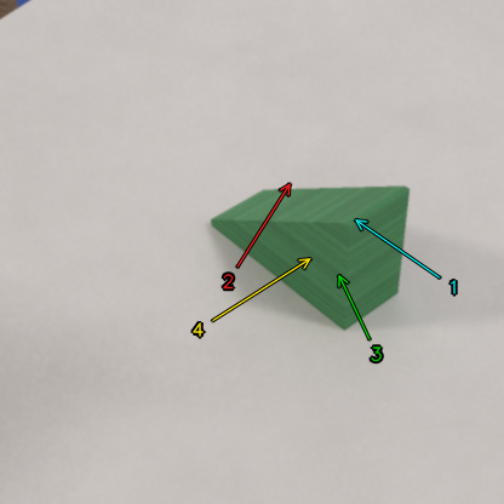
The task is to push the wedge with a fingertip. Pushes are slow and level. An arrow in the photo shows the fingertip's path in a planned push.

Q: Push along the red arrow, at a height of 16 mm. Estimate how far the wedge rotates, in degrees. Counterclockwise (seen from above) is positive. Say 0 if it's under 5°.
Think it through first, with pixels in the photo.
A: The push goes from (237, 266) to (289, 184).
In the photo, it goes mostly up.
The center of mass is at (321, 239).
The push's line passes left of the center of mass.
Pushing up, left of the center of mass, turns it clockwise.
Answer: -39
